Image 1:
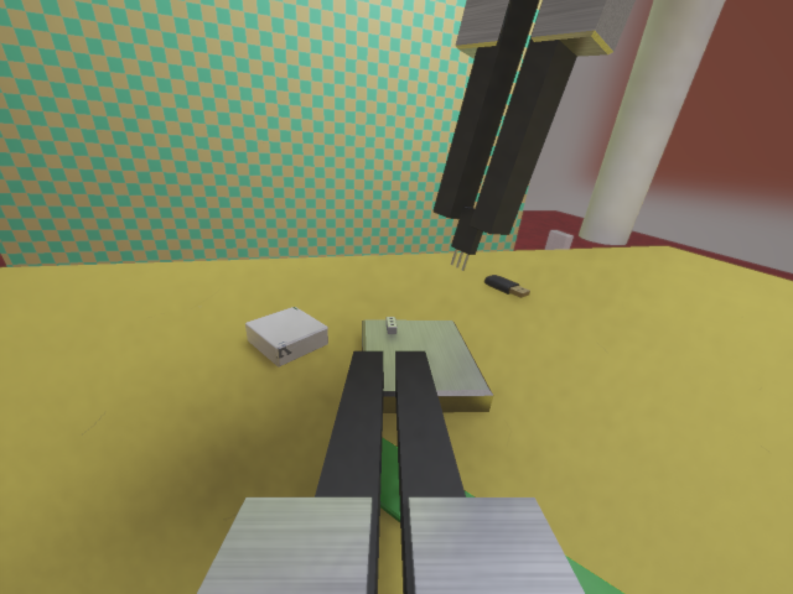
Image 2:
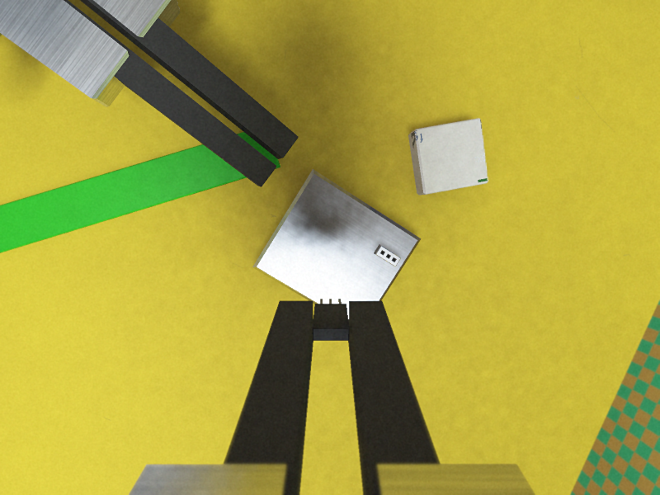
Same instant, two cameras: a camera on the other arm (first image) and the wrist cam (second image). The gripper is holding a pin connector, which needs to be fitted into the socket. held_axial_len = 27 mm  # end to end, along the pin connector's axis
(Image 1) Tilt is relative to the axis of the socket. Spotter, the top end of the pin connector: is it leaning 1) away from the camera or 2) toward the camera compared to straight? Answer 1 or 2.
1
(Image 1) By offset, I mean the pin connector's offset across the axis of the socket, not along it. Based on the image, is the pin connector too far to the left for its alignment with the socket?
No
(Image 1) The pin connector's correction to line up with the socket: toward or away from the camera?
Away
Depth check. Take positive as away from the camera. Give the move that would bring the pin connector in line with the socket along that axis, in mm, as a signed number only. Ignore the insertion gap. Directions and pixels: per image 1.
+15.5
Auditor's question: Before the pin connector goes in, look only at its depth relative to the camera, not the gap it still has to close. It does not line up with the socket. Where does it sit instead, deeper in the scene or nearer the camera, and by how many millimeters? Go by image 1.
Nearer the camera, 15.5 mm
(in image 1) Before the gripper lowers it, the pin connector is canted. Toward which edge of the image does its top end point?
Right
